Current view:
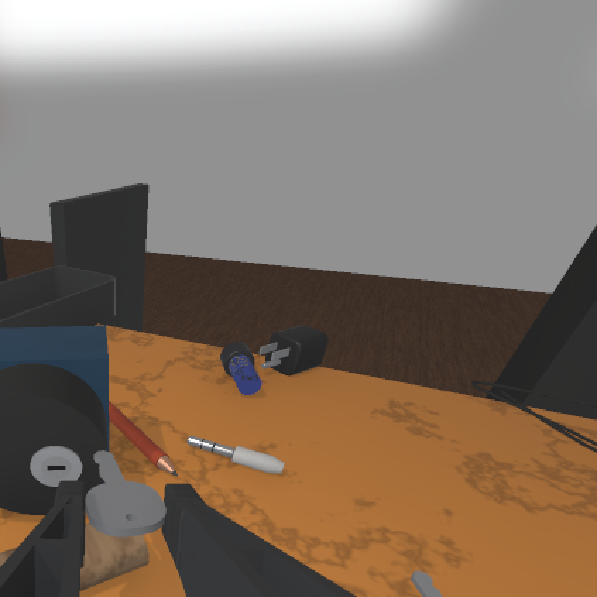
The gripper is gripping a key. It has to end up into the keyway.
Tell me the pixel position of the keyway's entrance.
(56, 467)
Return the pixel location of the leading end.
(101, 453)
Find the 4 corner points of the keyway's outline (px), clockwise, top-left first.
(46, 465), (65, 465), (65, 469), (47, 470)
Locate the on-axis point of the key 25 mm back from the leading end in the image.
(115, 485)
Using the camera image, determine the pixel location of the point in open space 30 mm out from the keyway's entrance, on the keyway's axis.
(51, 515)
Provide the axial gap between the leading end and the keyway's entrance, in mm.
8.7
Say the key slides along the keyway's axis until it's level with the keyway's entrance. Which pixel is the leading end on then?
(100, 440)
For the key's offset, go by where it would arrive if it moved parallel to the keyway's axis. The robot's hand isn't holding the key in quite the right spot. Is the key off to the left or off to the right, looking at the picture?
It's off to the right.
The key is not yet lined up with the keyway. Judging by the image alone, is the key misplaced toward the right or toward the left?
Toward the right
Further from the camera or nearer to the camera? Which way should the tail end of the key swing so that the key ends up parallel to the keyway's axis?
Further
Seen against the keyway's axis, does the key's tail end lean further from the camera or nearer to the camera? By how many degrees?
9.4° nearer
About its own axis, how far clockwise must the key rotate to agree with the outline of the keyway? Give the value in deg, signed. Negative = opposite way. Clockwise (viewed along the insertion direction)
-3.4
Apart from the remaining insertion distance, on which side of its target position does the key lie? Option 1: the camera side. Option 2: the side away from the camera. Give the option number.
1
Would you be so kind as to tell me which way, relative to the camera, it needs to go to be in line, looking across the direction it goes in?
Away from the camera
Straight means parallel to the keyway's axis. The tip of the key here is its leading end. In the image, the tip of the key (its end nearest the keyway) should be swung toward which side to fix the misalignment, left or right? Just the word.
right
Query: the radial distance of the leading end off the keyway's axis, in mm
25.8
